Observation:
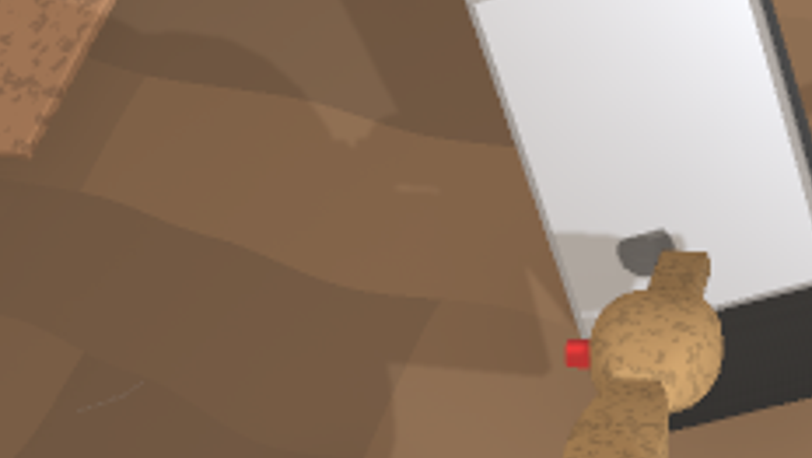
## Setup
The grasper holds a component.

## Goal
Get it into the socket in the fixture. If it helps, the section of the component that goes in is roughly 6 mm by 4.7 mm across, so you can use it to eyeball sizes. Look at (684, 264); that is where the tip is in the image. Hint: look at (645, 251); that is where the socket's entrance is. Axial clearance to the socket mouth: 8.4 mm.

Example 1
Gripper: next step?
Tilt the component's rear end 6° right, pivoting on its tip. Turn it 17° counterclockwise, as seen from its rear end. Shift the component 4.5 mm left and 1.7 mm to the far side. Then push it straight in.
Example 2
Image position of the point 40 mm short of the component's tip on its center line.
(631, 419)
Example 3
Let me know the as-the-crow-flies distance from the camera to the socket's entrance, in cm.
19.1 cm
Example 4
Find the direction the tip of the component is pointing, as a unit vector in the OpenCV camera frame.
[0.24, -0.47, 0.85]
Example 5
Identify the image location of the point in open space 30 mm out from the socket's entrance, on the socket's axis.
(635, 351)
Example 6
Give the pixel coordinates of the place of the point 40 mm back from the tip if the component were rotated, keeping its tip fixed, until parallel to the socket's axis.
(679, 417)
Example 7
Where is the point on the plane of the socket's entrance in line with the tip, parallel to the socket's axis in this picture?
(685, 240)
